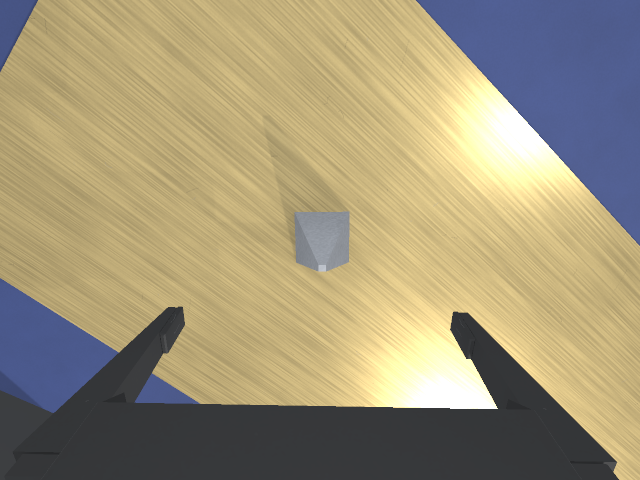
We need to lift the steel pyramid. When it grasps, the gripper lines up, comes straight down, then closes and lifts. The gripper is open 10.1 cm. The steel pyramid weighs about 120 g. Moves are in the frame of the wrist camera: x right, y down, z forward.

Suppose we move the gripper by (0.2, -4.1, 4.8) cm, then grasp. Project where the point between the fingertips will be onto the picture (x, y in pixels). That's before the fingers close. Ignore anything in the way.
(322, 216)

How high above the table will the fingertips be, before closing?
2.3 cm

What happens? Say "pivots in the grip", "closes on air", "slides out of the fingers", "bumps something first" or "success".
closes on air

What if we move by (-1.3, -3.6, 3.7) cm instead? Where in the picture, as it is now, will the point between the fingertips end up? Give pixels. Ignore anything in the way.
(291, 225)

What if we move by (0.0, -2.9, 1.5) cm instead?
(318, 241)

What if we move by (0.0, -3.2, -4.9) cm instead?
(316, 230)

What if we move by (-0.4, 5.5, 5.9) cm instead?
(311, 398)
